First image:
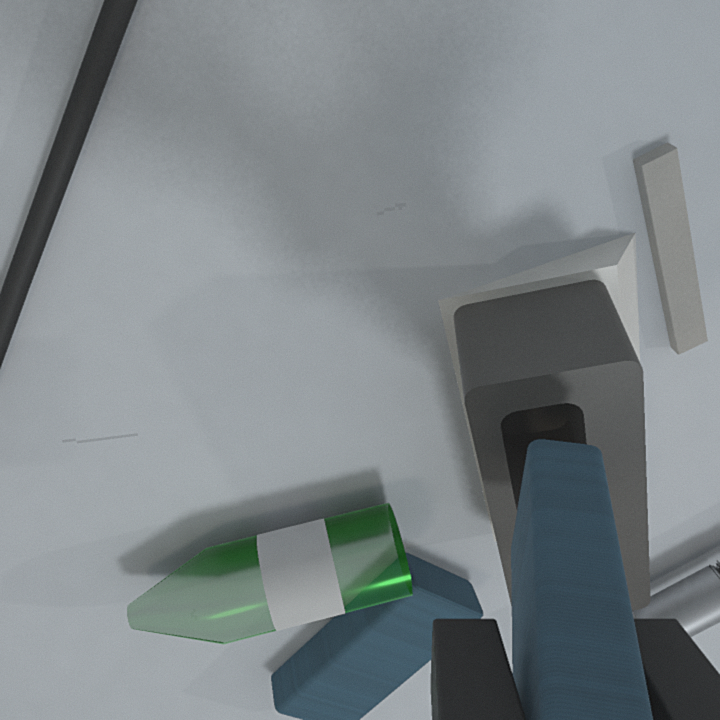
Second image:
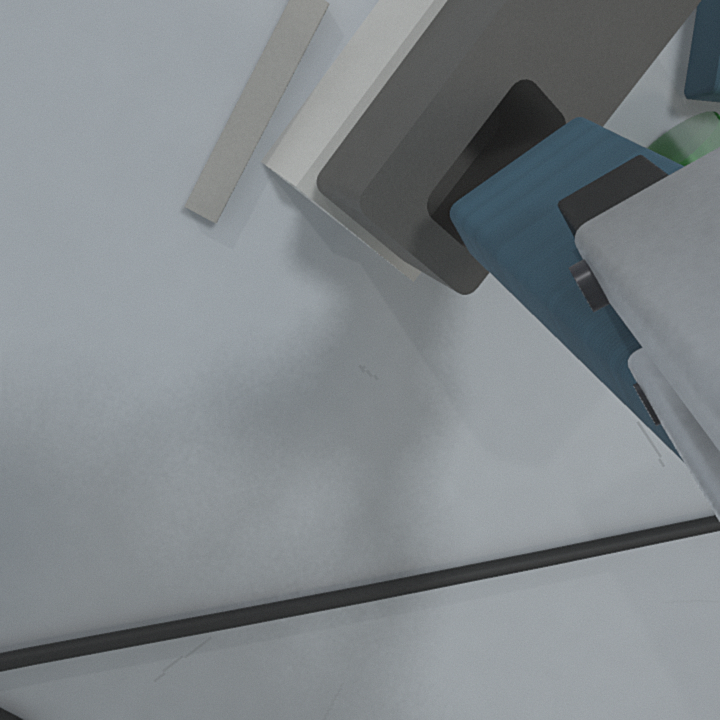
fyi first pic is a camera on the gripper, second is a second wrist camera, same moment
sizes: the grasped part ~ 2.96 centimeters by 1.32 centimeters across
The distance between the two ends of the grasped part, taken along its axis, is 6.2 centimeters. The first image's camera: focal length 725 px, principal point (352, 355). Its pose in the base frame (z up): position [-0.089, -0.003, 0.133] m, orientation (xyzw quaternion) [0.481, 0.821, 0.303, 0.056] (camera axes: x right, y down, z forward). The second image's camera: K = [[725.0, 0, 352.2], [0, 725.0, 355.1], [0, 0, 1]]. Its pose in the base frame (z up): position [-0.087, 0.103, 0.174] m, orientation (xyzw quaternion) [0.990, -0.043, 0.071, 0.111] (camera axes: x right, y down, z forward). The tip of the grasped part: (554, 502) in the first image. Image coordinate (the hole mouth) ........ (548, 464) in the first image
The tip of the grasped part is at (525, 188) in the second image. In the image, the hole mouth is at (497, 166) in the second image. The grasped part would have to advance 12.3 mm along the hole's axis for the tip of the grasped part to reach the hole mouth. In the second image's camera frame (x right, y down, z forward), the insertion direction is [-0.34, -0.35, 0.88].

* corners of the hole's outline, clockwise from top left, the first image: (497, 414), (582, 399), (593, 509), (518, 519)
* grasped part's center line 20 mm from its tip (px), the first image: (560, 580)
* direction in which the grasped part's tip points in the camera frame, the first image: [0.18, -0.49, 0.86]
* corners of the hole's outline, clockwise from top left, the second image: (524, 70), (573, 126), (473, 255), (419, 207)
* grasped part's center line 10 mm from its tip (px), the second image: (553, 208)
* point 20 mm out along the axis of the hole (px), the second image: (556, 179)
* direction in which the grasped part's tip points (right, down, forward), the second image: [-0.30, -0.53, 0.79]
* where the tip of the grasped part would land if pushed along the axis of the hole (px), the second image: (491, 179)
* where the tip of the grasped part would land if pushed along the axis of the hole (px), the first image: (542, 456)
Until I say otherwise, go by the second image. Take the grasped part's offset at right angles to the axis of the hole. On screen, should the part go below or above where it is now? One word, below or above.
above
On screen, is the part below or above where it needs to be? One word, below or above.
below
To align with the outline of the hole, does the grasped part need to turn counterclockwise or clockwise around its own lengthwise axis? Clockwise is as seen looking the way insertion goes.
counterclockwise
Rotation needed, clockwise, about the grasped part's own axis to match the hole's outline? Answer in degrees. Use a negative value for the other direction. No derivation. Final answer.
-15
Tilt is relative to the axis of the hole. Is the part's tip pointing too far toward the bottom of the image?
No
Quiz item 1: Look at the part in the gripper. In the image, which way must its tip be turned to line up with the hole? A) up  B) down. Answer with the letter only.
B
